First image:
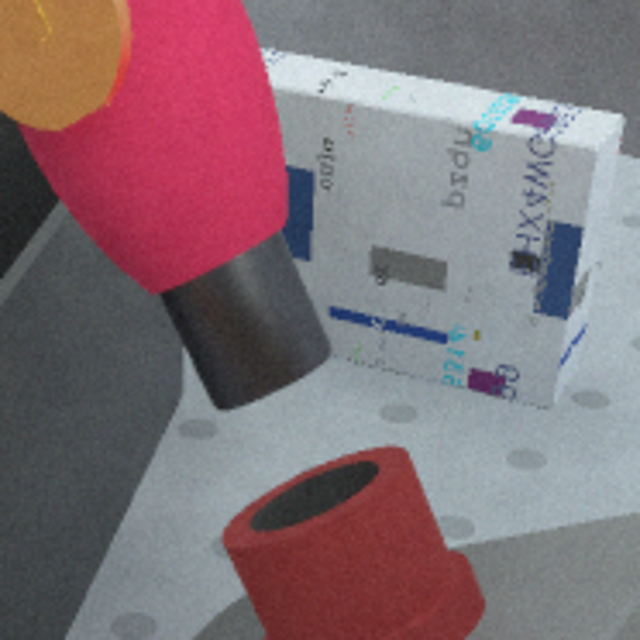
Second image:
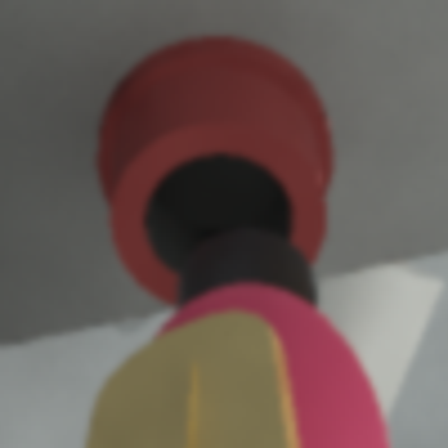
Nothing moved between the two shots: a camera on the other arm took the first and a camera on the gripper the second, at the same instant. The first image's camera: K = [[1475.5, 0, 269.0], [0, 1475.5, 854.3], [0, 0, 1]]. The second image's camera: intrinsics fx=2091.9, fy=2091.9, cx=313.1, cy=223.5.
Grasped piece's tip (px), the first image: (274, 380)
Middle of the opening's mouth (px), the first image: (313, 496)
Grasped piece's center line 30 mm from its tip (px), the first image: (161, 135)
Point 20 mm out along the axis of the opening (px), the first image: (248, 349)
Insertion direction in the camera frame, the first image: [0.41, 0.79, 0.45]
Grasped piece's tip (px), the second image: (246, 287)
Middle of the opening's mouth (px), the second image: (219, 221)
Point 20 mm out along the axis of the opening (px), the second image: (224, 302)
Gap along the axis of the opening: 15.7 mm
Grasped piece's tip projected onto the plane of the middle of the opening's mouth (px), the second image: (241, 224)
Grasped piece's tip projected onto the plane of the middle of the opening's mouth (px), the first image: (325, 496)
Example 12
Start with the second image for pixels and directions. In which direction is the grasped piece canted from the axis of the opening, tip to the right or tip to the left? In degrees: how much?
Right, 2°
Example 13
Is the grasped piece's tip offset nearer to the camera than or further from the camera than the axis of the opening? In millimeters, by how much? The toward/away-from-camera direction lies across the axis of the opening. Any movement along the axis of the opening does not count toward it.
Further, 0.7 mm
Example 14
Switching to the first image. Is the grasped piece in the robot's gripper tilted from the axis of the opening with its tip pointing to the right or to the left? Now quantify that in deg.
Right, 1°
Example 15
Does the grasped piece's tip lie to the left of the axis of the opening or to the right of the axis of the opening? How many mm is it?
Right, 1.3 mm
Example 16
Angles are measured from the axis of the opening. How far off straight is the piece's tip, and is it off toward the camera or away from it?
2°, toward the camera
